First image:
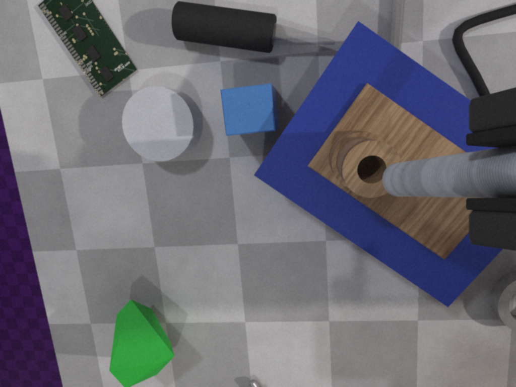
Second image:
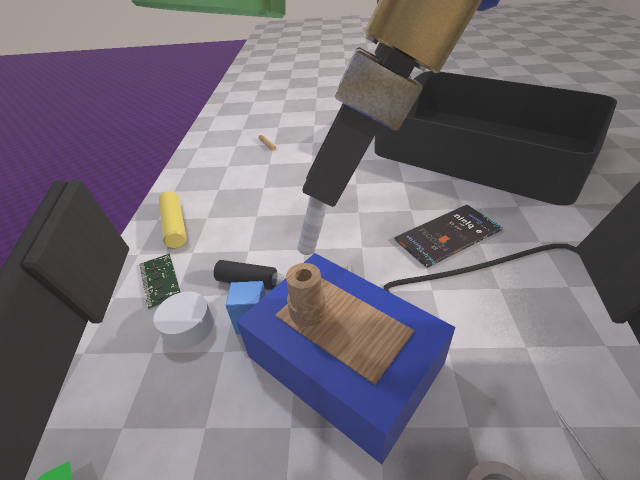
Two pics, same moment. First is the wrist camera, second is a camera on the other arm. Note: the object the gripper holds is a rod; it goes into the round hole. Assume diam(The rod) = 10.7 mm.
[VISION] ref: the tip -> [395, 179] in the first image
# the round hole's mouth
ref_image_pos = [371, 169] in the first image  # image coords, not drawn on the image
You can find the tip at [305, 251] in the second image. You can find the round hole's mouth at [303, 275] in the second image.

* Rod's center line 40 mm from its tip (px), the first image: [499, 172]
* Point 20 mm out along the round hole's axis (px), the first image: [384, 178]
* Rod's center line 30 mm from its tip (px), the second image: [317, 207]
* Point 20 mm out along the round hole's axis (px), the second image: [300, 252]
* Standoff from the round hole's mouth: 21 mm
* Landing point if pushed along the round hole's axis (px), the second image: [308, 275]
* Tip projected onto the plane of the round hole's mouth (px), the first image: [380, 169]
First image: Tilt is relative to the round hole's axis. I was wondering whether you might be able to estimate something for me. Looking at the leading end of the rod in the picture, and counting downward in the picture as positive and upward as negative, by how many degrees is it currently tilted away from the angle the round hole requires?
+12°
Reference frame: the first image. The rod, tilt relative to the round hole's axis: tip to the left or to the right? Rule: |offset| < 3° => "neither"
Left
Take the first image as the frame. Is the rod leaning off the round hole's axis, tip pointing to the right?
No
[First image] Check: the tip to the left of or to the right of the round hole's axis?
Right
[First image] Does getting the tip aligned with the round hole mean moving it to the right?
No
